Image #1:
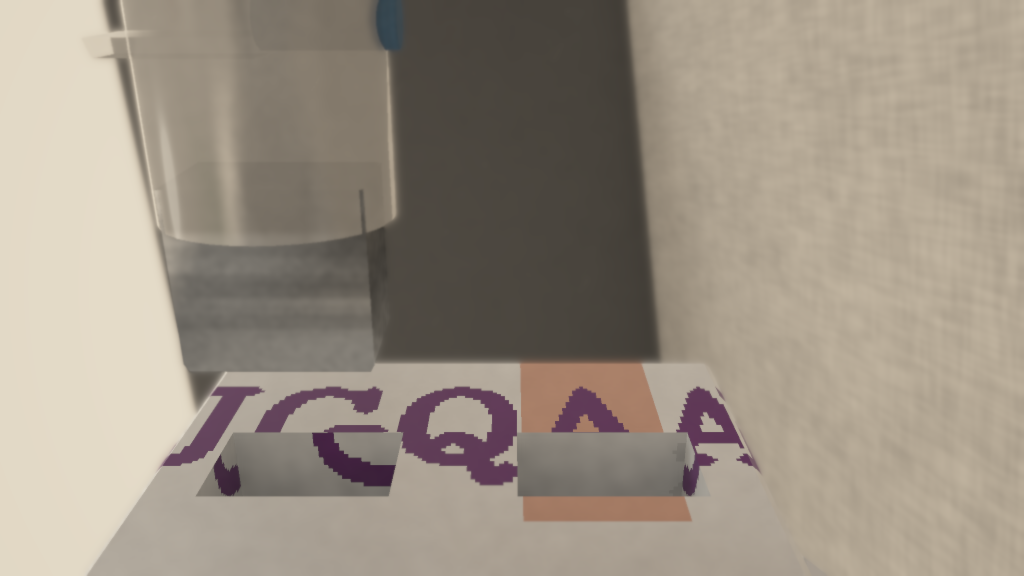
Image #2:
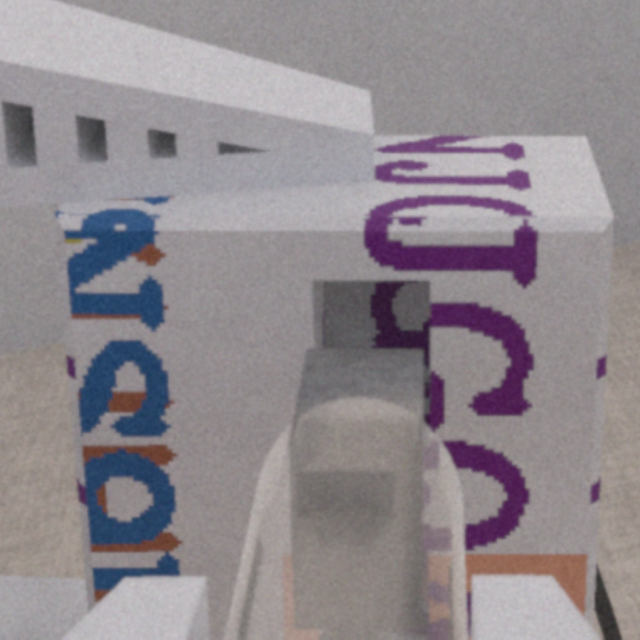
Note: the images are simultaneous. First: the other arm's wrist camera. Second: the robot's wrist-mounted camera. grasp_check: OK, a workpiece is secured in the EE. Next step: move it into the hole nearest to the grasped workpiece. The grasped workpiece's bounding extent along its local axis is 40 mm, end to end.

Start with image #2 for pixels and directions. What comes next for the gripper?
It's lined up and straight, so guide it straight in.
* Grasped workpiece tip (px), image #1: (293, 348)
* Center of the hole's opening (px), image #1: (306, 462)
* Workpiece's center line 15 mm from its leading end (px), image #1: (272, 153)
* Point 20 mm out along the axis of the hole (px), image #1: (280, 225)
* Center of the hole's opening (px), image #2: (372, 365)
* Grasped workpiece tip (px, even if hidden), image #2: (366, 430)
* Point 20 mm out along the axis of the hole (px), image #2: (360, 505)
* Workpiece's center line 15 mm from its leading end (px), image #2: (356, 552)
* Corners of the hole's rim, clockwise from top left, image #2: (312, 280), (430, 280), (429, 447), (316, 447)
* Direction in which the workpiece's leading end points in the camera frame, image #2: [-0.03, -0.32, 0.95]
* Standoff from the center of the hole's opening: 10 mm
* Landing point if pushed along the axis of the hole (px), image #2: (372, 365)
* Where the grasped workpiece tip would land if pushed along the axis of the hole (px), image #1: (306, 462)
